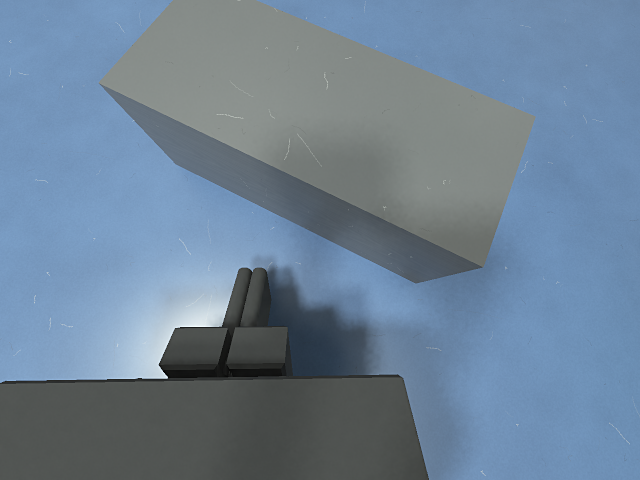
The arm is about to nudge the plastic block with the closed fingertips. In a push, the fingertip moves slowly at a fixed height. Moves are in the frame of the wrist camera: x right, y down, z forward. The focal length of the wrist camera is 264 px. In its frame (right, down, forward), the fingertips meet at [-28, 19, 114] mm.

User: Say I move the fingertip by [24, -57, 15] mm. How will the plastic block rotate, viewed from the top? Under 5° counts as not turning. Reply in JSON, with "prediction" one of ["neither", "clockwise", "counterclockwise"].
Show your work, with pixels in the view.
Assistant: The push goes from [256, 284] to [313, 162].
In the view, it goes mostly up.
The center of mass is at [317, 145]. Projected to the push's height, it's at [316, 162].
The push's line passes through the center of mass.
Pushing up, through the center of mass, slides it with almost no turn.
Answer: {"prediction": "neither"}

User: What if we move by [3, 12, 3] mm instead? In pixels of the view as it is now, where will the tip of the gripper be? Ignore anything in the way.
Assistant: [263, 311]

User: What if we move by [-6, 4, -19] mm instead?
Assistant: [226, 304]
